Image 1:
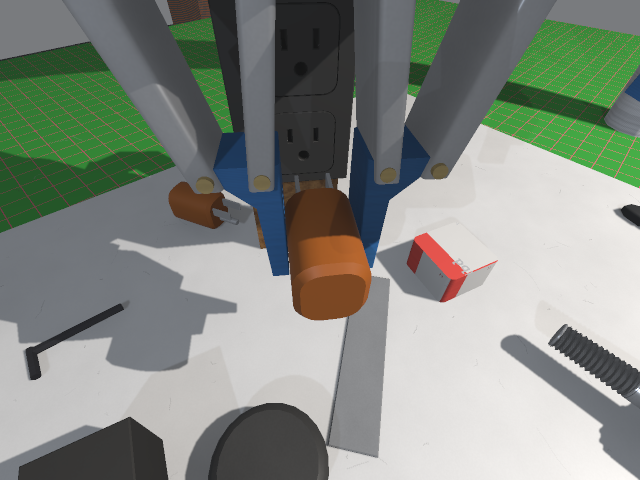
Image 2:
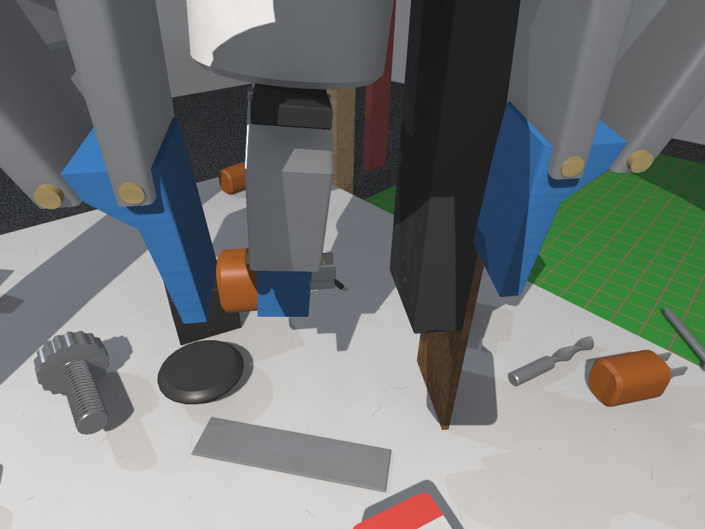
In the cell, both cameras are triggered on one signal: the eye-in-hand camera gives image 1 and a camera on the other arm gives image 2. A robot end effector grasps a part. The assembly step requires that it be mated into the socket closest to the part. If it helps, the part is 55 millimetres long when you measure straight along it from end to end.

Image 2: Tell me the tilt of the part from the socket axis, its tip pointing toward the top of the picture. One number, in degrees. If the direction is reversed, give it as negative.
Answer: 0
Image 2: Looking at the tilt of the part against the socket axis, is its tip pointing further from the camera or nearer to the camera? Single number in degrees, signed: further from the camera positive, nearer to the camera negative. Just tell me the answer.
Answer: 0
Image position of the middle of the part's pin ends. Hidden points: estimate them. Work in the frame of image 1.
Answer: (312, 190)
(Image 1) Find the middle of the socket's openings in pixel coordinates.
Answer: (303, 145)
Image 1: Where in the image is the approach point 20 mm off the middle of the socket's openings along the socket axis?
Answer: (307, 168)
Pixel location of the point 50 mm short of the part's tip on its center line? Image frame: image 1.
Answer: (330, 286)
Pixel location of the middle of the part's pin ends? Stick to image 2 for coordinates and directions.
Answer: (334, 274)
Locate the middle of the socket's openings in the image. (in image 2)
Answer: (405, 269)
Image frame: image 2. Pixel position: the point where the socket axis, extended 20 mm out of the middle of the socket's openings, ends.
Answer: (366, 271)
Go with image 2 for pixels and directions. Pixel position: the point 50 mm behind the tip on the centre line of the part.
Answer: (230, 280)
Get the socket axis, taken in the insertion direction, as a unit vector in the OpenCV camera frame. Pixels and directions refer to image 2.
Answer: [0.99, -0.06, 0.13]
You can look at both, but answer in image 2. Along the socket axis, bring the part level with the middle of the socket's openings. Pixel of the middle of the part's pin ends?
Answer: (405, 269)
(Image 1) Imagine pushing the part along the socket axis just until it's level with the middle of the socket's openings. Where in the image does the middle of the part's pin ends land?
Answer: (303, 145)
